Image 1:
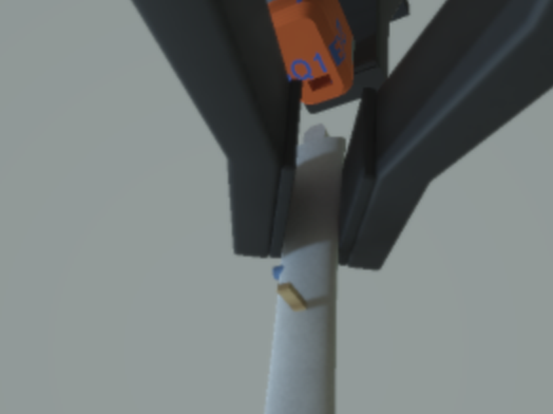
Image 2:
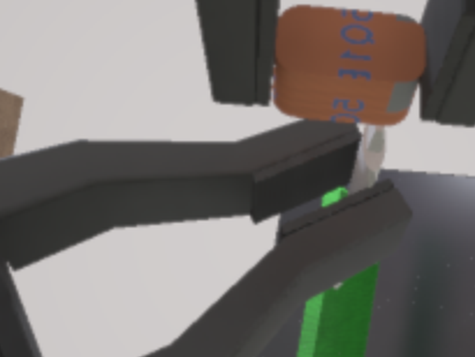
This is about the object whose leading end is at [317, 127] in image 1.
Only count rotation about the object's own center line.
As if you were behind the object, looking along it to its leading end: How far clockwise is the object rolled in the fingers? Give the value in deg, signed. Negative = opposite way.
-31
